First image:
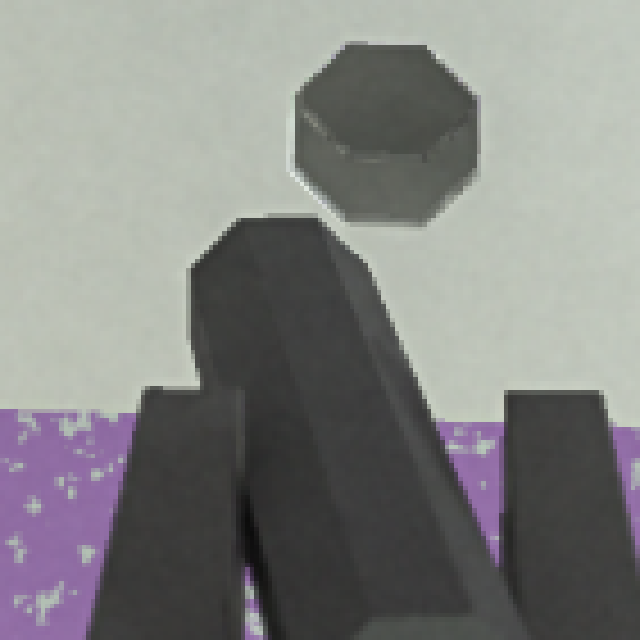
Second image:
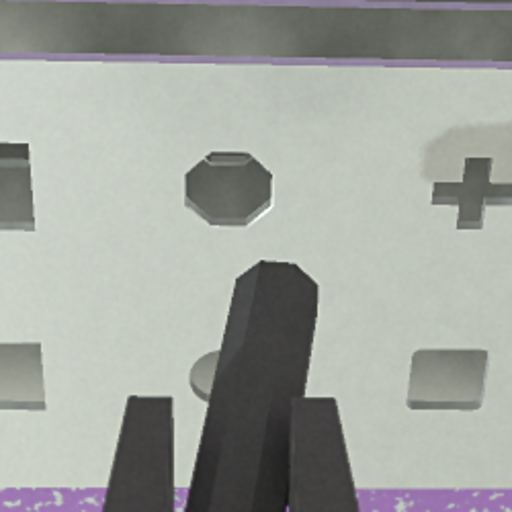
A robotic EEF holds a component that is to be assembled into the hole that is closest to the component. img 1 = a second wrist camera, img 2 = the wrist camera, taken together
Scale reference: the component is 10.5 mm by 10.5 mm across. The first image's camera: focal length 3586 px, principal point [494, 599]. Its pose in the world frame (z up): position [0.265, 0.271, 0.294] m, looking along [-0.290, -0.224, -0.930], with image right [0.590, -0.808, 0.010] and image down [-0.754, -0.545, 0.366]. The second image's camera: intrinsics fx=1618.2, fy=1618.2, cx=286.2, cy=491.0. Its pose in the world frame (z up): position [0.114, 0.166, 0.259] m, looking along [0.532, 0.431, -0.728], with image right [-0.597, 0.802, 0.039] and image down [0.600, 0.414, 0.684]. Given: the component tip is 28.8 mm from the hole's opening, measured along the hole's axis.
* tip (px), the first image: [278, 303]
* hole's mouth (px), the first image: [384, 136]
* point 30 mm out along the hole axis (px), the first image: [375, 263]
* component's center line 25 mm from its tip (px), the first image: [326, 444]
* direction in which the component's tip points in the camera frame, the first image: [-0.15, -0.37, 0.92]
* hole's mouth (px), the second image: [229, 190]
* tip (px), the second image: [277, 296]
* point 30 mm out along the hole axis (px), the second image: [232, 319]
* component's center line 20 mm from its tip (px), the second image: [258, 395]
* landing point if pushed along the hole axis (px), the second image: [270, 173]
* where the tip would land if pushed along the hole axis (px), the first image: [298, 177]
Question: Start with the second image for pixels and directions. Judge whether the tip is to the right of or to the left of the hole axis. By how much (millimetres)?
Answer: 6 mm right
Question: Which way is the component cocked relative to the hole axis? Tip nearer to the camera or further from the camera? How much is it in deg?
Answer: 1° further
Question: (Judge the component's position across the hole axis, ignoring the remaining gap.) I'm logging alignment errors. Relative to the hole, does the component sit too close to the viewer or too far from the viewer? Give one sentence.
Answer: It sits too close to the viewer.
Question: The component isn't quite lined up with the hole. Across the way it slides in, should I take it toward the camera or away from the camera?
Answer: away
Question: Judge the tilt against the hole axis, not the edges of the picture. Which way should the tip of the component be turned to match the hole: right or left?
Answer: Left
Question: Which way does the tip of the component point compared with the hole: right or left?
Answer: Right
